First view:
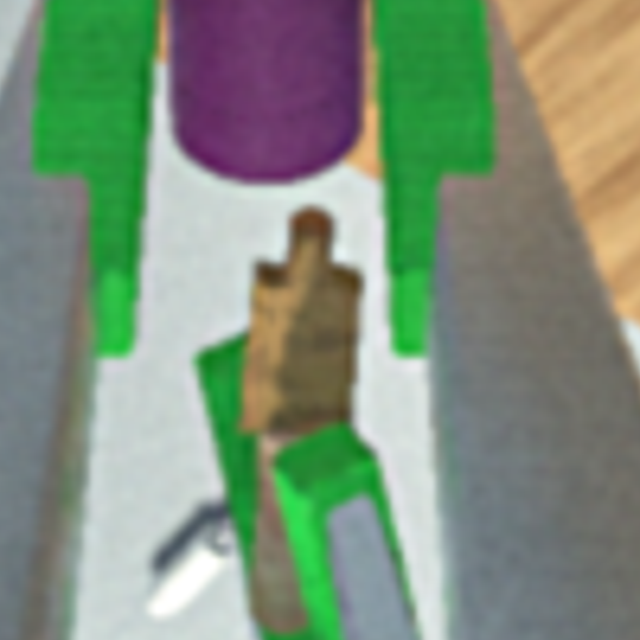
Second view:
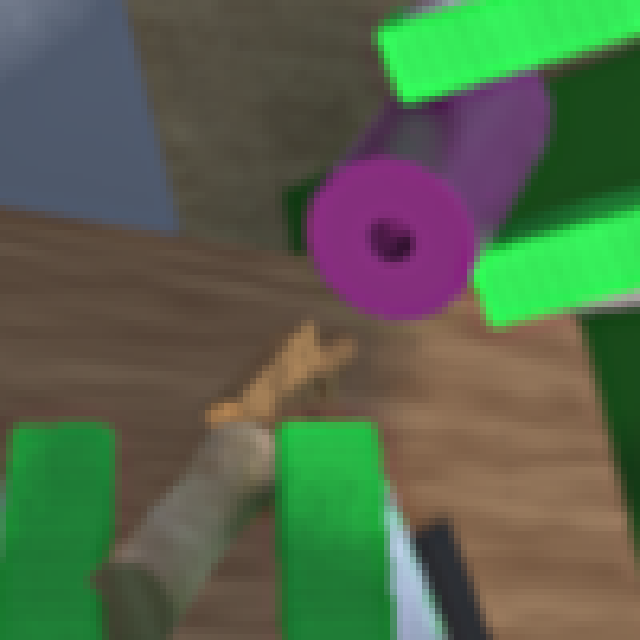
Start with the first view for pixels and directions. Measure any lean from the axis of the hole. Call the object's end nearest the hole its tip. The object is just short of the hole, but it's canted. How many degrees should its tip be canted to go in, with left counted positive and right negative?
+3°
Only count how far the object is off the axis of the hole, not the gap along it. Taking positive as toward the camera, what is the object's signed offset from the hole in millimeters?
-3 mm
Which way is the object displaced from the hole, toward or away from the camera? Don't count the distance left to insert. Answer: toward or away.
away
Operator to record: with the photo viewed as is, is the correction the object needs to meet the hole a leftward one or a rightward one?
Leftward
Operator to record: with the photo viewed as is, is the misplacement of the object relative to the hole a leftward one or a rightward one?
Rightward
